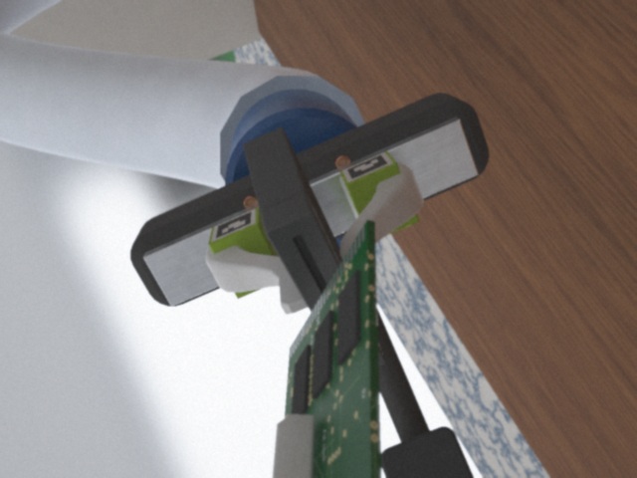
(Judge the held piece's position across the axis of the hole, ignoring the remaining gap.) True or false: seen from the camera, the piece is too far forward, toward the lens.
True

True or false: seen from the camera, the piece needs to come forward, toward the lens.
False

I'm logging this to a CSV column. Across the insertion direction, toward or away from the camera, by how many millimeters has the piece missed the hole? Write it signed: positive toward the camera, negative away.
13.7

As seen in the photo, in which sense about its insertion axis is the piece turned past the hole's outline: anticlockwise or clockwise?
clockwise

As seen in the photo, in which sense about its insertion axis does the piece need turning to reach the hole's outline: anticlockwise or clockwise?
anticlockwise

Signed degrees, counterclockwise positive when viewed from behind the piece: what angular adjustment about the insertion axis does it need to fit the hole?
+38.2

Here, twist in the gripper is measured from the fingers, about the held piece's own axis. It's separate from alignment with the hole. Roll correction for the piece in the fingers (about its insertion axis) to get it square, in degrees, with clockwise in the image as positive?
-18.5°

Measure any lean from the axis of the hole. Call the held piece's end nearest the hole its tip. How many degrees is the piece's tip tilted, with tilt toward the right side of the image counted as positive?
16.6°

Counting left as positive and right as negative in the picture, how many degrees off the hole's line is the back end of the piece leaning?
16.6°

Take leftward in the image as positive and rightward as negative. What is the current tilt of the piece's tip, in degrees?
-16.6°

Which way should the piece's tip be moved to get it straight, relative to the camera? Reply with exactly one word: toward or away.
away

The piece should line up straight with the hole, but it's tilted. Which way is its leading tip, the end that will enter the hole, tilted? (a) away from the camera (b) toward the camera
b

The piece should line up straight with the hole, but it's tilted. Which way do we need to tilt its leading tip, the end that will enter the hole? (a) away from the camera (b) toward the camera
a
